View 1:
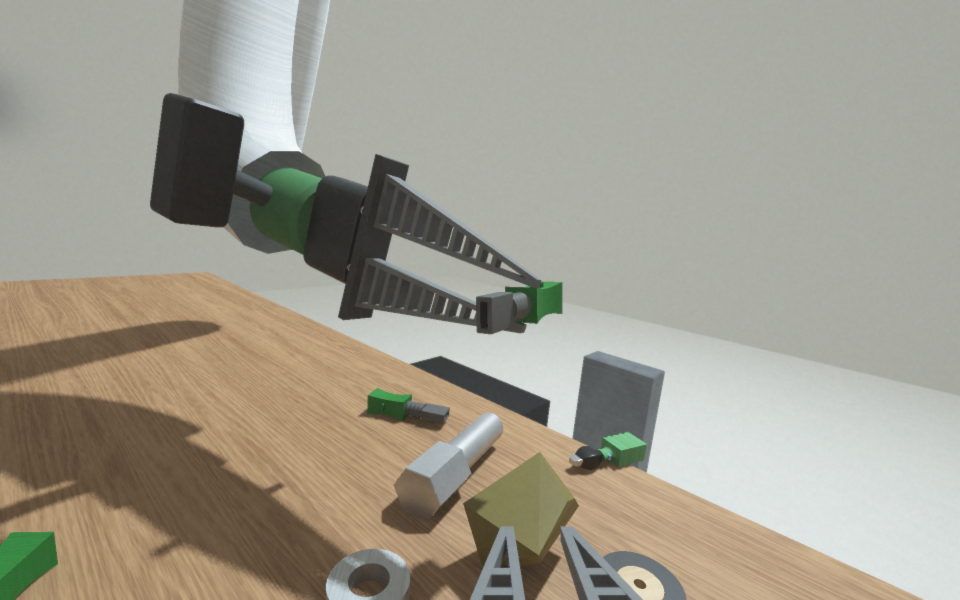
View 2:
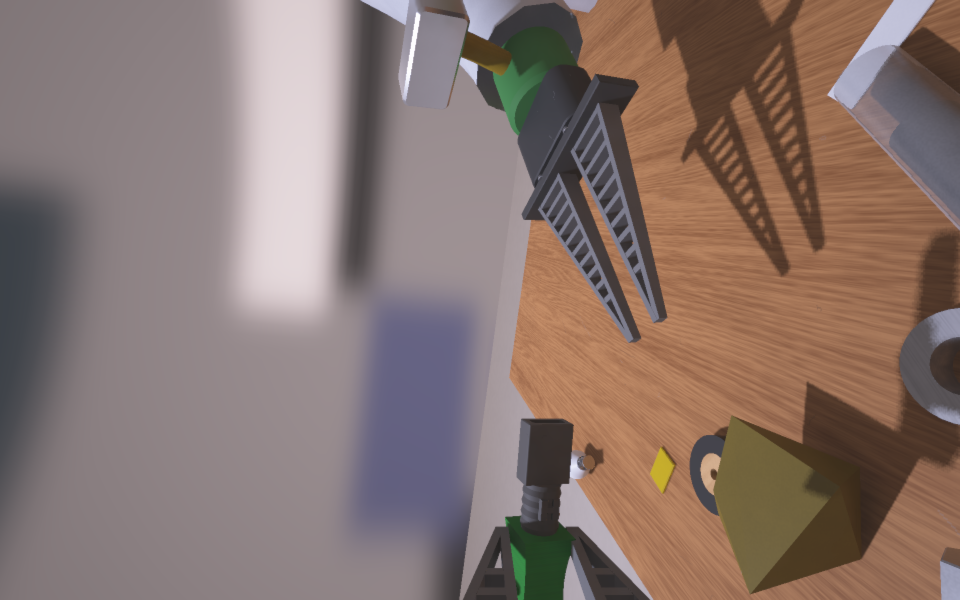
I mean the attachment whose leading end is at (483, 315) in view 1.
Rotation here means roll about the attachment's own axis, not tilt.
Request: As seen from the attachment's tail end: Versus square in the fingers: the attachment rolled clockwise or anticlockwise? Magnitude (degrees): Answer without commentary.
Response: 18 deg clockwise
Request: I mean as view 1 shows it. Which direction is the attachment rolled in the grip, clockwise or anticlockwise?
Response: Anticlockwise
